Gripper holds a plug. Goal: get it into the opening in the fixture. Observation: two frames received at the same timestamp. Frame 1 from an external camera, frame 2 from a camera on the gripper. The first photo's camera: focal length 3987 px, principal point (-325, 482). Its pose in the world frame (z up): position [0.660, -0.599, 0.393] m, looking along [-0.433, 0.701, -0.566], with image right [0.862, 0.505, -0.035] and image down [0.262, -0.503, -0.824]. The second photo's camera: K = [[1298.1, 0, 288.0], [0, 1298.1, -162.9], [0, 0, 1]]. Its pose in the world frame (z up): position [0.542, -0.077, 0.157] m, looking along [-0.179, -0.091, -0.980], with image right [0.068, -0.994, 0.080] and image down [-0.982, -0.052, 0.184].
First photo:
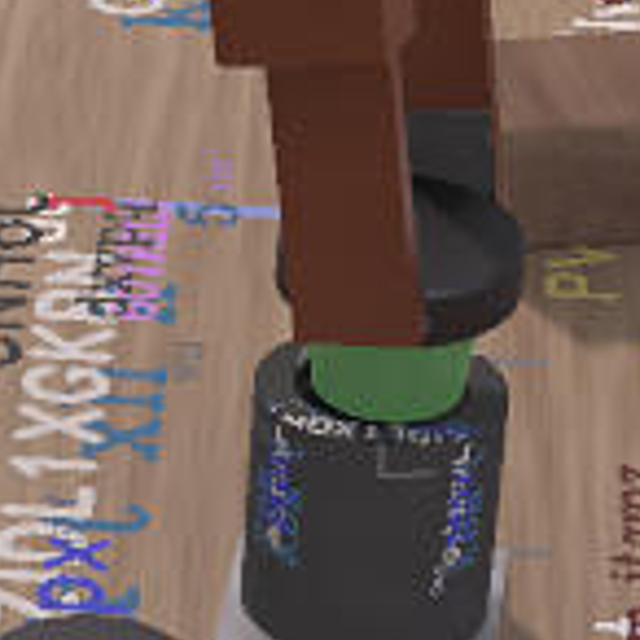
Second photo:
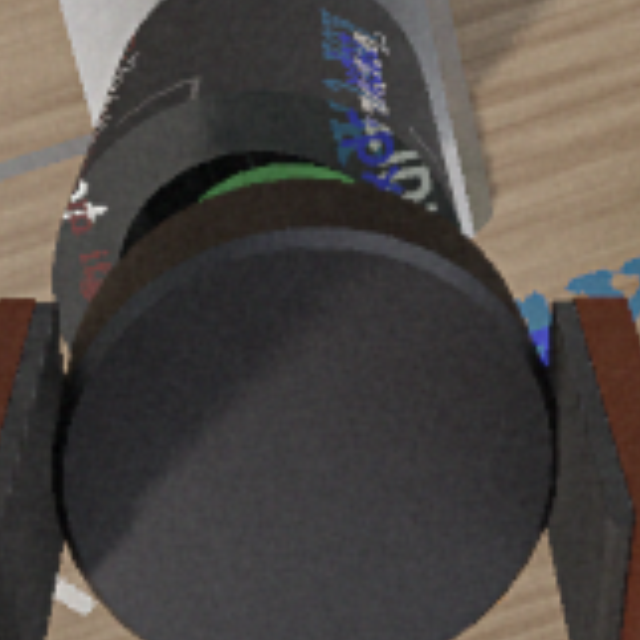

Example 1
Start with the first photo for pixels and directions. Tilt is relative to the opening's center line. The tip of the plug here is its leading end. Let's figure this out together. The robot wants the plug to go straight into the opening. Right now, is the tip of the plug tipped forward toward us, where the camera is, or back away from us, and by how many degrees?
Back away from us, 4 degrees.
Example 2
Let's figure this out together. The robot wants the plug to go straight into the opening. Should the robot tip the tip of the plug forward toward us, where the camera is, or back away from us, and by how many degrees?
Forward toward us, 4 degrees.
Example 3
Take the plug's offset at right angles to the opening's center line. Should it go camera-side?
No.
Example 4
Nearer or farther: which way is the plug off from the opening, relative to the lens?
Nearer
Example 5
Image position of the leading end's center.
(387, 381)
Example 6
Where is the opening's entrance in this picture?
(381, 385)
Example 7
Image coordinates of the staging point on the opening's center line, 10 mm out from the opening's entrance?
(385, 329)
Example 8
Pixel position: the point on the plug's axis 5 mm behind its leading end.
(390, 354)
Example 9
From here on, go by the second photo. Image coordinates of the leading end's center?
(287, 282)
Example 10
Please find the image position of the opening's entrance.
(260, 285)
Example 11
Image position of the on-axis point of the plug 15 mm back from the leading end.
(298, 374)
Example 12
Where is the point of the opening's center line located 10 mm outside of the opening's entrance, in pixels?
(257, 346)
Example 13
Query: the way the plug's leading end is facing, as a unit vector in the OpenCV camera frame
[-0.06, -0.17, 0.98]
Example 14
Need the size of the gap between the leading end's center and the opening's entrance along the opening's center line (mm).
2.3
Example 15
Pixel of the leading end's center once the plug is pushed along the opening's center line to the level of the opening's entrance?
(287, 269)
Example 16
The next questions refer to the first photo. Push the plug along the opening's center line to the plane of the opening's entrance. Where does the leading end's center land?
(386, 394)
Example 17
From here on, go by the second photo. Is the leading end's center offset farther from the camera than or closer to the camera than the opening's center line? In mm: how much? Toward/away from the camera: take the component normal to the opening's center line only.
1.8 mm closer
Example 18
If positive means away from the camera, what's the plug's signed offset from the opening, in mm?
-1.8 mm
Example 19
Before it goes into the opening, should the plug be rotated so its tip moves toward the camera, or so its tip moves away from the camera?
It should be rotated so its tip moves toward the camera.
